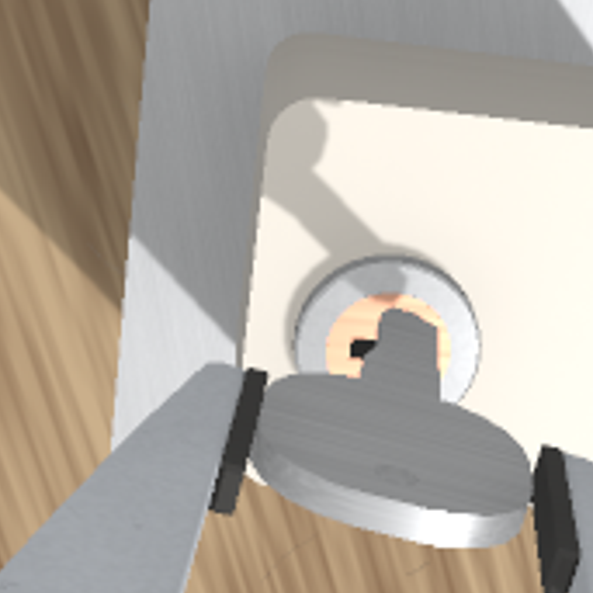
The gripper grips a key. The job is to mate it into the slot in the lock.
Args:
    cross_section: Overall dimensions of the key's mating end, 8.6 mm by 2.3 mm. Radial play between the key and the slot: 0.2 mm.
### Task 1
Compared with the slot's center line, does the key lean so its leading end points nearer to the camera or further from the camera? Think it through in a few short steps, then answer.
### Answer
If it were straight, the key would be seen about 21° from end-on
It's seen about 19° from end-on
Its tail end leans 21 - 19 = 2° nearer to the camera, so its leading end points further from the camera
=> further
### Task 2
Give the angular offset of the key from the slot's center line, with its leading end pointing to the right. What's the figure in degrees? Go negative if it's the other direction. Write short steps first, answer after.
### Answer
Leading end at [400, 318]
50 mm back along its center line: [389, 511]
If it were straight, that would be at [444, 524]
The difference has a component of 51.0 px to the left
At about 11.57 px/mm, that's 51.0 / 11.57 = 4.4 mm
Its tail end leans asin(4.4 / 50) = 5° that way, so its leading end points to the right
=> 5
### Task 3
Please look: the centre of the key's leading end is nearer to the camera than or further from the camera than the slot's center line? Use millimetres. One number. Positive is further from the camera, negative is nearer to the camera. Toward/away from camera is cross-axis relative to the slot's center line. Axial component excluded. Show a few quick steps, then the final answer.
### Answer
Leading end at [400, 318], slot at [388, 351]
Gap along the axis ≈ 3.4 mm
Pushed straight in, it lands at [397, 308]
Its miss has a component of 40.7 px nearer to the camera
Scale that way ≈ 8.0 px/mm
Offset = 40.7 / 8.0 = 5.1 mm
=> -5.1
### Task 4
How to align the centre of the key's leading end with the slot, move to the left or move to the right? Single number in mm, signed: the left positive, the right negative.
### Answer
2.0
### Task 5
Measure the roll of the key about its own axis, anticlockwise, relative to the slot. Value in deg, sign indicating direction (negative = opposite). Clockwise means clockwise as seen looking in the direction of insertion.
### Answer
-8
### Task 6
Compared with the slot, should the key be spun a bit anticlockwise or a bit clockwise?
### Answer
anticlockwise
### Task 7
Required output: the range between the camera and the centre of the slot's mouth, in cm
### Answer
20.3 cm
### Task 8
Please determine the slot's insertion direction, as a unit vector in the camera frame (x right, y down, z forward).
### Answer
[-0.13, -0.33, 0.94]
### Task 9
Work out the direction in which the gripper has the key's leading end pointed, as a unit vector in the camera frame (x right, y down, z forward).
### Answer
[-0.03, -0.30, 0.95]
